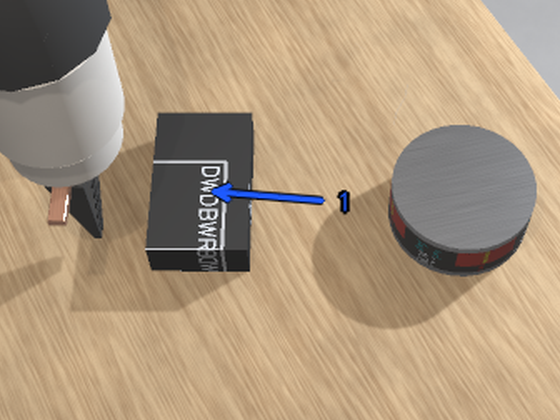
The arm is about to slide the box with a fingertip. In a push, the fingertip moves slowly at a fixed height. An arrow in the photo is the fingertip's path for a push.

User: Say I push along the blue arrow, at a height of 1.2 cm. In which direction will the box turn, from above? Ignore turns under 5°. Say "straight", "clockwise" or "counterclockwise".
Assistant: straight
